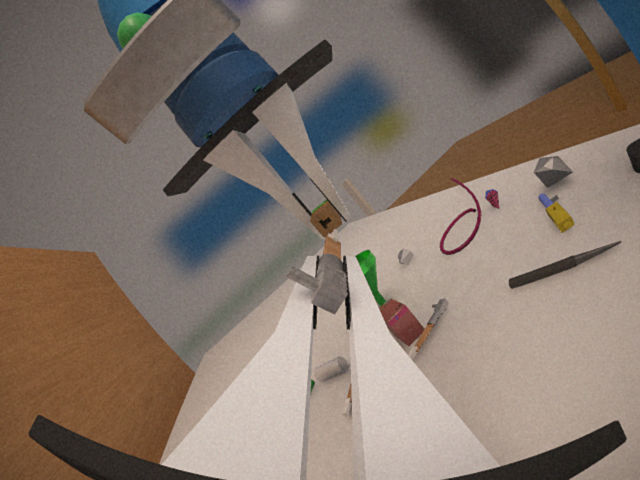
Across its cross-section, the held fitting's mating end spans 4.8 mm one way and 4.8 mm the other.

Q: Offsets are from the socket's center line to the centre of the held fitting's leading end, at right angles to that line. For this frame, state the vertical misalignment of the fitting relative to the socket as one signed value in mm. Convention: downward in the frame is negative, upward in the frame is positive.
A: -5.6 mm
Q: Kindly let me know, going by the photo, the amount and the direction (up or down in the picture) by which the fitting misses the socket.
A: Down, 5.6 mm
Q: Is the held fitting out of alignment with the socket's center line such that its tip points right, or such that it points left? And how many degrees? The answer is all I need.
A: Right, 2 degrees
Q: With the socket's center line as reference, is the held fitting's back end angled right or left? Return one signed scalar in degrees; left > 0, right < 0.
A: 2
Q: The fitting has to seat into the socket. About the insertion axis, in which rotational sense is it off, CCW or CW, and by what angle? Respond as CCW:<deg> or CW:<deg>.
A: CCW:23
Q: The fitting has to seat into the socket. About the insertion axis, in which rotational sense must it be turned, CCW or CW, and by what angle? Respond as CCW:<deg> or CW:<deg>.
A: CW:23
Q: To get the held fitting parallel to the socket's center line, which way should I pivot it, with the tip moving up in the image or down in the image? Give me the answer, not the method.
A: Up
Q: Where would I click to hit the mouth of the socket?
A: [326, 222]
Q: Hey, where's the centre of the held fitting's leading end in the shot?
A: [333, 234]
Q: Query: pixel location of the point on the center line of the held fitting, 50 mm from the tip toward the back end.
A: [331, 268]
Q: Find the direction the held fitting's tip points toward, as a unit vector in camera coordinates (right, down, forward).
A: [0.06, -0.25, 0.97]
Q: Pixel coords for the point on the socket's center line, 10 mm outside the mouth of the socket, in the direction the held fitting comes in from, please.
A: [325, 227]
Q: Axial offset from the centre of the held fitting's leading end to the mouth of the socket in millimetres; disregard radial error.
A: Can't tell exactly from nearly end-on: probably 0 to 13 mm. A look from the side would help.
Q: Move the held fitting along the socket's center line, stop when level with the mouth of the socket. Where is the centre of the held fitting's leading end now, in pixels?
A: [333, 233]
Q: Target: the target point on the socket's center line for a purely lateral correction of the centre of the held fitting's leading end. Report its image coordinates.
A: [326, 222]
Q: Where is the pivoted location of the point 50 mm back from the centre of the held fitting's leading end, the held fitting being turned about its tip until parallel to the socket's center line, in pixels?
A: [336, 273]
